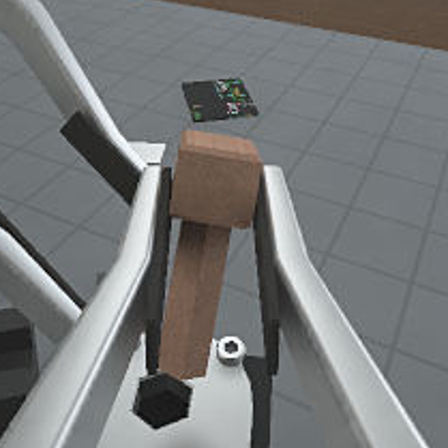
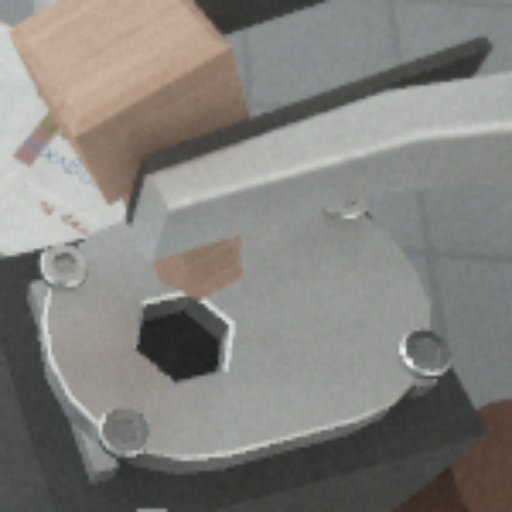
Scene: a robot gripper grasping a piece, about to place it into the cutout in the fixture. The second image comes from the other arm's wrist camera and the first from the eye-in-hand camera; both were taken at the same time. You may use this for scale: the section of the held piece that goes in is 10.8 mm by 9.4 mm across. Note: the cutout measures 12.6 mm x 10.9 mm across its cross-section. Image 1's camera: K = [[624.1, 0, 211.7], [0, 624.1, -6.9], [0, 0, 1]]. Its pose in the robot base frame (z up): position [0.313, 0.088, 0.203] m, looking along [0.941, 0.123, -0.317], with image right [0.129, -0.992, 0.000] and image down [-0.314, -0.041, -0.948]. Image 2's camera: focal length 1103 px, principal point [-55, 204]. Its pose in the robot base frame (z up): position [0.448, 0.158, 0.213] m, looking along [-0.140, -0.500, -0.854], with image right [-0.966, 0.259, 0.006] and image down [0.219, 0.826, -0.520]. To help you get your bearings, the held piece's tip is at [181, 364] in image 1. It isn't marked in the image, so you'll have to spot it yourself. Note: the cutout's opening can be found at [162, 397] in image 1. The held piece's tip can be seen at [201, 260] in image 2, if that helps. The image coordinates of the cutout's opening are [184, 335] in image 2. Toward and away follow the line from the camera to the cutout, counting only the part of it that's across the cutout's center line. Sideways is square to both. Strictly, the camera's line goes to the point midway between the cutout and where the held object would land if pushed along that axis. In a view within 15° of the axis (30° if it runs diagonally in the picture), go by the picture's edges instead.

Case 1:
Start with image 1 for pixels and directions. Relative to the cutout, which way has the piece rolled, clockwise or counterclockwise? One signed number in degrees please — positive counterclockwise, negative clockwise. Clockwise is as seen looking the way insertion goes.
7
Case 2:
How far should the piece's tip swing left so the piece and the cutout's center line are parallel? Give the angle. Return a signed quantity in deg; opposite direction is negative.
-12
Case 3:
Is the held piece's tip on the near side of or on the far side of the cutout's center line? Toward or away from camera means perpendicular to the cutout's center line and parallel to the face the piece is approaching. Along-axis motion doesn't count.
Near side
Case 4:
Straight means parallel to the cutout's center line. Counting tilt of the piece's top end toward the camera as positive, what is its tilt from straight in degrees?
-19°
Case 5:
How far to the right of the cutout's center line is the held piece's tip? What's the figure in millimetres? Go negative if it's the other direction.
4.0
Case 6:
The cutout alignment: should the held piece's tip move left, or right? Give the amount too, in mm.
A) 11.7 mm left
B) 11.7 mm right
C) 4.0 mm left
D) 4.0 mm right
C
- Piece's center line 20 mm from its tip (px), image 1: [199, 260]
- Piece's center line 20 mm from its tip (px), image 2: [165, 170]
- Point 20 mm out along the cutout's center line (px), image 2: [219, 259]
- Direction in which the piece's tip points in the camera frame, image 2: [0.37, 0.51, 0.78]
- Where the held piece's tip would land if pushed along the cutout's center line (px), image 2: [183, 302]
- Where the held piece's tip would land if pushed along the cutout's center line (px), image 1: [182, 407]
